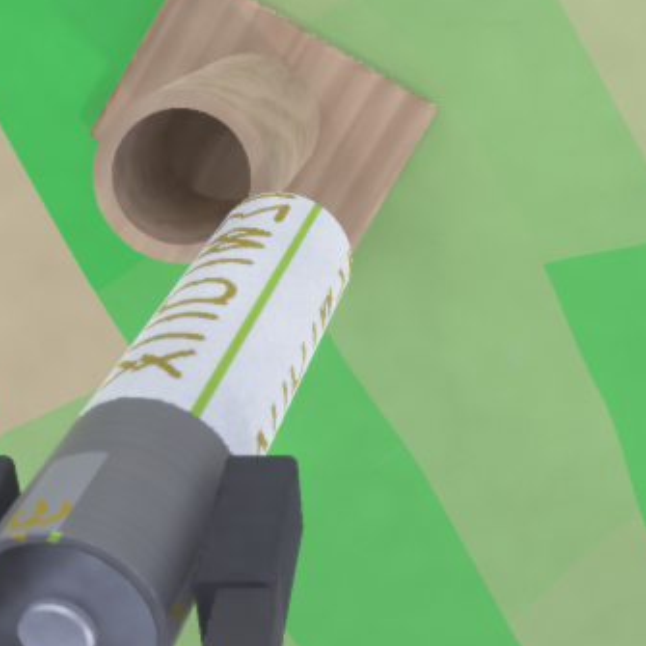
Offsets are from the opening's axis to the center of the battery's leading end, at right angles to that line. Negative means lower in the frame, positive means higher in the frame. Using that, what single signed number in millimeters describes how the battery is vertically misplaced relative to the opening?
-9.9 mm

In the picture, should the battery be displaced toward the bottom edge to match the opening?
No

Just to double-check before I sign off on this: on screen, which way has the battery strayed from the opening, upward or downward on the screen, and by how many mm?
Downward, 9.9 mm

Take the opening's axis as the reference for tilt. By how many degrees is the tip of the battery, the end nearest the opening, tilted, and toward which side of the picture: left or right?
7° to the right

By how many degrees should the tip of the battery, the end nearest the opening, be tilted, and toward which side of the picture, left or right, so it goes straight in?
7° to the left

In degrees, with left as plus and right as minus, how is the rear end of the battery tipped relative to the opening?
+7°

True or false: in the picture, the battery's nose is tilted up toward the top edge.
True

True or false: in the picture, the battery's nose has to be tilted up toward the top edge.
False

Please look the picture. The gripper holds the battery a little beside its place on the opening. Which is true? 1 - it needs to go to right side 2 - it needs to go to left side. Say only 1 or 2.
2

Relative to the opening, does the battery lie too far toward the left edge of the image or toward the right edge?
It lies too far toward the right edge.

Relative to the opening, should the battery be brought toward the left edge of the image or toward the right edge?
It should be brought toward the left edge.
